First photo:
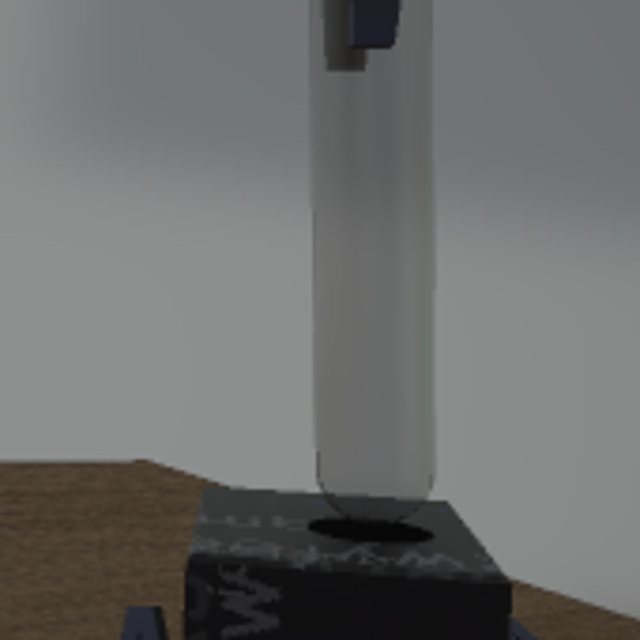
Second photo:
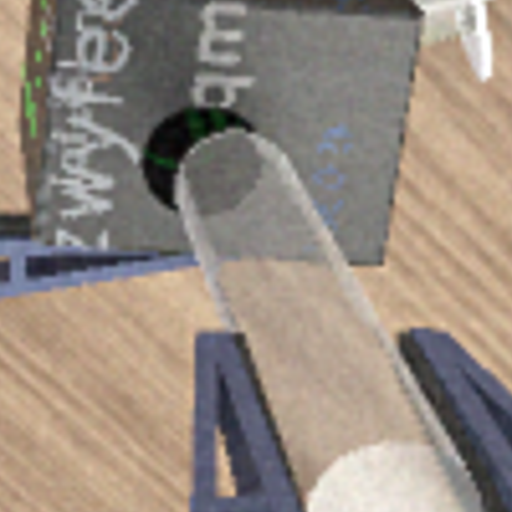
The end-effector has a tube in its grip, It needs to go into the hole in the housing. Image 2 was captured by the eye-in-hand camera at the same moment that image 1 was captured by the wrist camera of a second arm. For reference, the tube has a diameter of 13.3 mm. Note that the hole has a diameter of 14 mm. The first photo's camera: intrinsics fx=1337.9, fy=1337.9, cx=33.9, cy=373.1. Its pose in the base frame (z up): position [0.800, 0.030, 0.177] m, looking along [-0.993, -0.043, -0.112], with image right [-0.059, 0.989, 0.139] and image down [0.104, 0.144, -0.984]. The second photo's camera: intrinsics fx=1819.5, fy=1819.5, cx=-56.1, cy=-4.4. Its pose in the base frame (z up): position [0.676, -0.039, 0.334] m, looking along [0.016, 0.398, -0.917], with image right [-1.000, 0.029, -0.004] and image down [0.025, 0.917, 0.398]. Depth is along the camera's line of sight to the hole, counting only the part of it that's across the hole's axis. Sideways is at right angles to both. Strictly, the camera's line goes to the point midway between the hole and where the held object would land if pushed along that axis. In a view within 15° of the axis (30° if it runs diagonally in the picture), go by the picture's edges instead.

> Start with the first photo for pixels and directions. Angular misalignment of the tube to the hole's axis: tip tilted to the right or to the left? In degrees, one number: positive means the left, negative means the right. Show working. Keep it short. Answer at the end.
Tip at (375, 523)
50 mm back along its center line: (370, 79)
If it were straight, that would be at (402, 79)
The difference has a component of 31.6 px to the left
At about 9.32 px/mm, that's 31.6 / 9.32 = 3.4 mm
Its tail end leans asin(3.4 / 50) = 4° that way, so its tip points to the right
=> -4
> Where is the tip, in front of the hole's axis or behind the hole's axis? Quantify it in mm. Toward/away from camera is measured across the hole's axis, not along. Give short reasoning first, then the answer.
The first photo: tip at (375, 523), hole at (369, 530)
The second photo: tip at (226, 171), hole at (202, 161)
Let g be the gap along the axis, d the offset away from the first photo's camera, and s the offset to the right in the first photo
s ≈ 0.6 mm
In the first photo it looks 0.8 mm out along the axis: 0.98 g + 0.19 d = 0.8
In the second photo it looks 2.3 mm across the axis (right is positive): 0.86 d - 0.51 s = 2.3
Solving: g = 0.2 mm, d = 3.0 mm
=> Behind, 3.0 mm
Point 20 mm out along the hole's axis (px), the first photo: (380, 352)
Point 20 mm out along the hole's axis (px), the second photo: (229, 235)
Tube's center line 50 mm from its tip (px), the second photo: (313, 355)
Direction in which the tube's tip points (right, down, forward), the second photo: [0.00, -0.23, 0.97]
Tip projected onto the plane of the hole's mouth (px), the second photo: (226, 170)
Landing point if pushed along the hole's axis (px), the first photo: (375, 525)
